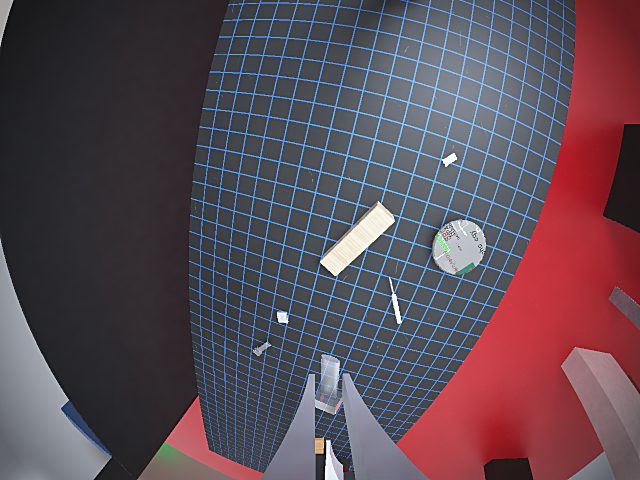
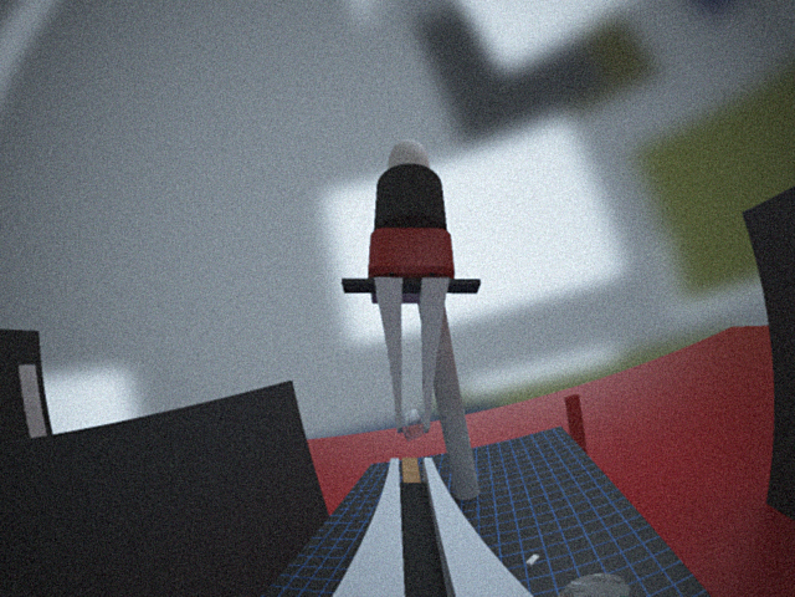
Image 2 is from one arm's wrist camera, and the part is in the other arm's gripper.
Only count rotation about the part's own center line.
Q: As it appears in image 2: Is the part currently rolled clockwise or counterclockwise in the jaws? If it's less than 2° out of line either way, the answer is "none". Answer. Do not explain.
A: counterclockwise
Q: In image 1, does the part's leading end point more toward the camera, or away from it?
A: away
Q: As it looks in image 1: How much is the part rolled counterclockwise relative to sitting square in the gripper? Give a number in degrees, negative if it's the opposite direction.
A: -28
